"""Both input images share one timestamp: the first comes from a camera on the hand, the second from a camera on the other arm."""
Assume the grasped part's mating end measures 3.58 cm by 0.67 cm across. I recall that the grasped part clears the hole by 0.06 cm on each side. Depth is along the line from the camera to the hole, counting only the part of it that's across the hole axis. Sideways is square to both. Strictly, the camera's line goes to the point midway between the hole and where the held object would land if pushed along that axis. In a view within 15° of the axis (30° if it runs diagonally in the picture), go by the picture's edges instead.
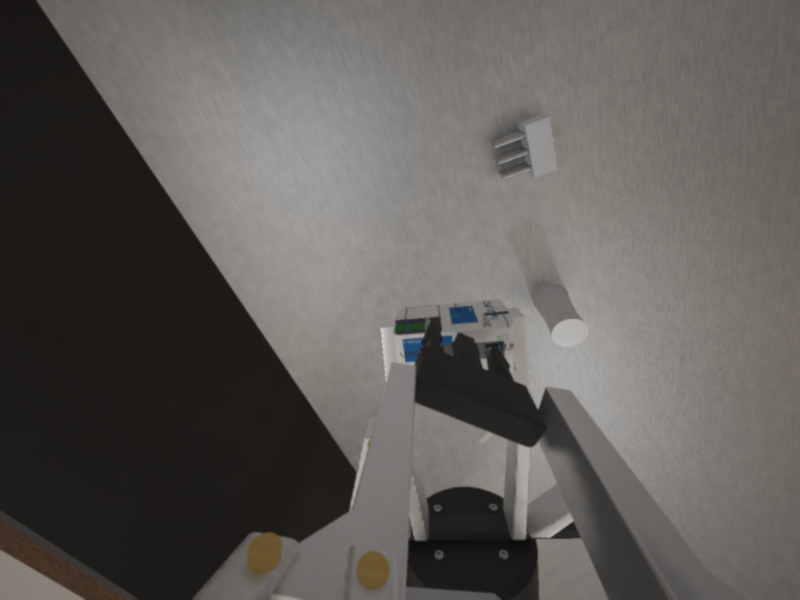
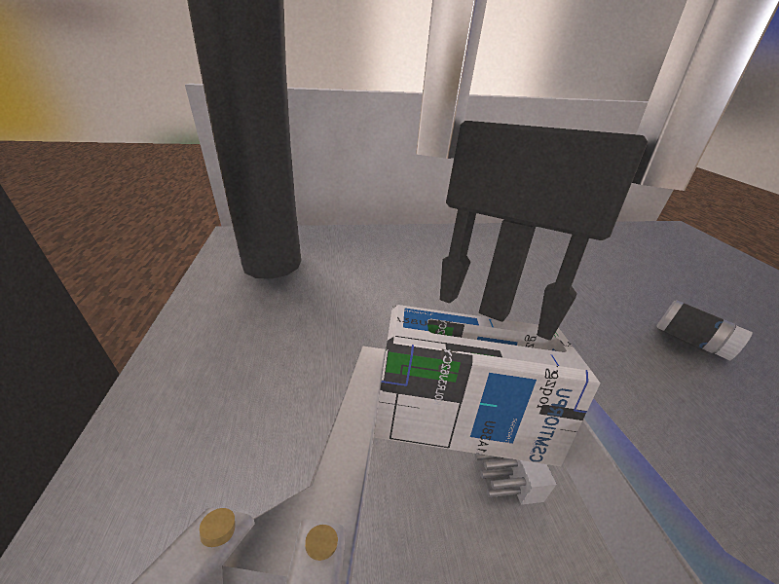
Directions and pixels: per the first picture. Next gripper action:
Roll the grasped part 29° counterclockwise, as seen from its tail end. Move the grasped part 1 mm left and 6 mm away from the camera. Then push it straight in.
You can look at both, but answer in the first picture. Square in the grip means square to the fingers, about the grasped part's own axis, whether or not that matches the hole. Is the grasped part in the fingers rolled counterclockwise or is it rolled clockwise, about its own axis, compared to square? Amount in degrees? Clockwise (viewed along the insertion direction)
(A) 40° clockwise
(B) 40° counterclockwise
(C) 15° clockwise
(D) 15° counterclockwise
C
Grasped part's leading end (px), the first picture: (462, 341)
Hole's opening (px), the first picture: (461, 352)
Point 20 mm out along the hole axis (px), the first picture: (466, 376)
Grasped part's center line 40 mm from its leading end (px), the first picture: (475, 396)
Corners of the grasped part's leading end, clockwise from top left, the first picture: (430, 320), (500, 348), (493, 361), (424, 333)
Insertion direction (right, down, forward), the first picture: [0.08, -0.31, 0.95]
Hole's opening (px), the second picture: (494, 334)
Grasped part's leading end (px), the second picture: (493, 314)
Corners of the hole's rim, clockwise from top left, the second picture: (427, 318), (556, 336), (568, 353), (428, 332)
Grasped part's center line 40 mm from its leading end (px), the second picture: (534, 169)
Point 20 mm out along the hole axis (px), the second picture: (514, 267)
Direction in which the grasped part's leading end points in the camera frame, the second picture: [-0.11, 0.91, 0.40]
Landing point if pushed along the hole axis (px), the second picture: (491, 323)
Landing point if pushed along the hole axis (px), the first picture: (461, 338)
